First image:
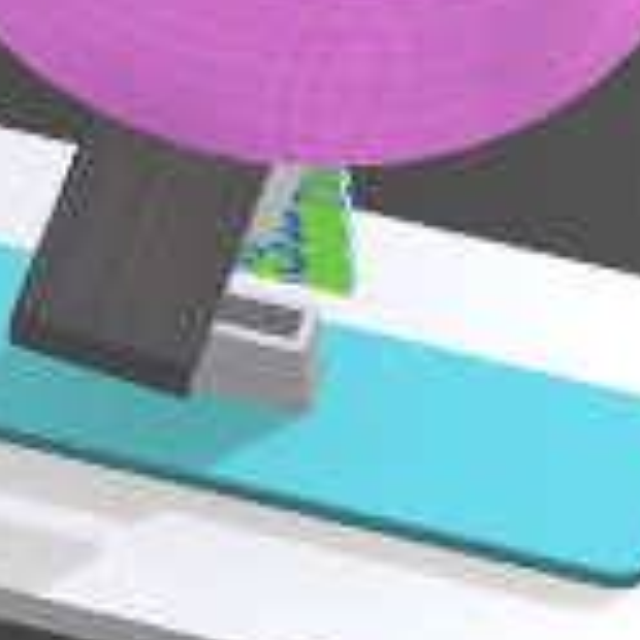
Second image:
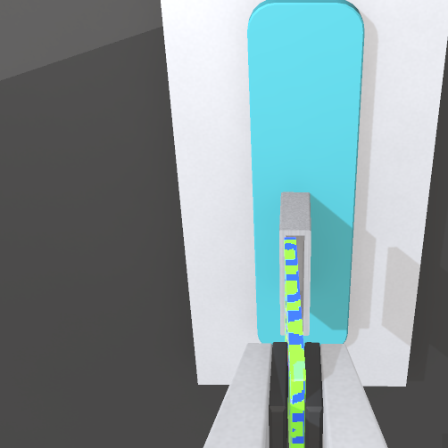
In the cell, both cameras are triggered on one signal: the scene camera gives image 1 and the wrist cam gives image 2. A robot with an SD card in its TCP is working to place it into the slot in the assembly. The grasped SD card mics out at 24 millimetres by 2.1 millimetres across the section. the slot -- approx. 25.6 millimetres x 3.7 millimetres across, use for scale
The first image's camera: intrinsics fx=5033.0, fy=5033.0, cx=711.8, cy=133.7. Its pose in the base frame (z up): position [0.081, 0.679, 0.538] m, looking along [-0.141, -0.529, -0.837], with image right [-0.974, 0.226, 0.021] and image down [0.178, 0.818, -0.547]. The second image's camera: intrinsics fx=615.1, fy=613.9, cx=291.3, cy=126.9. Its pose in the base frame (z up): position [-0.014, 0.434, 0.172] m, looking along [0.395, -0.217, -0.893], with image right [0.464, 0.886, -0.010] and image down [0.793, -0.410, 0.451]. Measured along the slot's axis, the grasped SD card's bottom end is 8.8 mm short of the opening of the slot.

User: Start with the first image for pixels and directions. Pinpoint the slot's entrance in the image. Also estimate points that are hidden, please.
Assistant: [186, 299]
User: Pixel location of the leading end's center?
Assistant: [246, 264]
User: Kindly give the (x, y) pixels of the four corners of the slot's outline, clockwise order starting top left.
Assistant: [78, 258], [305, 311], [295, 340], [67, 286]
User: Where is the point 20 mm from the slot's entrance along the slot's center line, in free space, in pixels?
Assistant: [173, 199]
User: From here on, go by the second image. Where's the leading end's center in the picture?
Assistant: [290, 288]
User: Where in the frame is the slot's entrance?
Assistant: [295, 285]
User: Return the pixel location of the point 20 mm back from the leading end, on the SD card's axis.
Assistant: [294, 372]
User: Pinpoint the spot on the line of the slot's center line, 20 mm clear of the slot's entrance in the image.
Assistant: [294, 361]
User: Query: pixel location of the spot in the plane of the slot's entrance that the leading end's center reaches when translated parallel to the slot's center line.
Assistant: [290, 258]
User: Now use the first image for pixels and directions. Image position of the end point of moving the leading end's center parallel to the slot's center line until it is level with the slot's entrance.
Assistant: [251, 306]
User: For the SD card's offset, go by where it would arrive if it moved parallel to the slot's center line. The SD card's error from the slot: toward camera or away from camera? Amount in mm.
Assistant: Toward camera, 2 mm.
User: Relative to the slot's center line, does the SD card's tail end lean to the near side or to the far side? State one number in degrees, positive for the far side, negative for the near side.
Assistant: -3
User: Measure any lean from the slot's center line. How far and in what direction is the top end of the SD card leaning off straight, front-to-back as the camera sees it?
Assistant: 3° toward the camera
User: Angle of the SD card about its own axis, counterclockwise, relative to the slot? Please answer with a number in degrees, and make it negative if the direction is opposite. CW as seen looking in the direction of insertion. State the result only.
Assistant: 0
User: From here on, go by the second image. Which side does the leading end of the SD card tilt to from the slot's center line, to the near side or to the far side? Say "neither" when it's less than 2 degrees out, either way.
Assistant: neither
